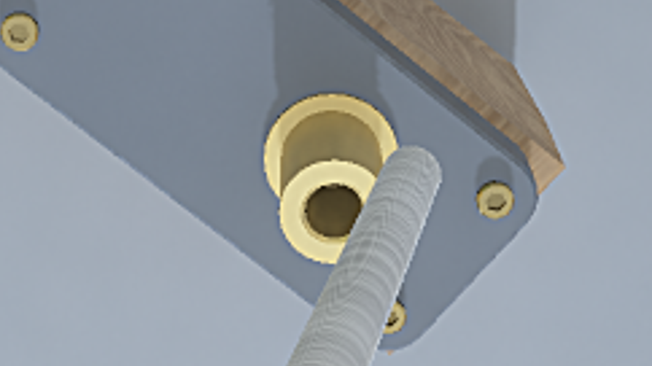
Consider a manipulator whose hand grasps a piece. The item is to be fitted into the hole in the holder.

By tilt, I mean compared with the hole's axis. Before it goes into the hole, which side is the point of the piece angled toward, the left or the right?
It's angled toward the right.
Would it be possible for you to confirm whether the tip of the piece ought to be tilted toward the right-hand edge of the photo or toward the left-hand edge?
It ought to be tilted toward the left-hand edge.
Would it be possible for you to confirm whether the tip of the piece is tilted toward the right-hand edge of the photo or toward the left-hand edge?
It is tilted toward the right-hand edge.
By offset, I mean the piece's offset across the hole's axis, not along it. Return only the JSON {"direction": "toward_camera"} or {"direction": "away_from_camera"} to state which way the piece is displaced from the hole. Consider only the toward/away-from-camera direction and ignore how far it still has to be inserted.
{"direction": "toward_camera"}
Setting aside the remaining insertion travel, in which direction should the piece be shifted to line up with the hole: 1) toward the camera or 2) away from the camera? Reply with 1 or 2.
2
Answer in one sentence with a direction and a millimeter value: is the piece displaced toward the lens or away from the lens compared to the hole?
It is displaced 6.6 mm toward the lens.
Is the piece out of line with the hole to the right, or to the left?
right
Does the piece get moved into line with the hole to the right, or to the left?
left
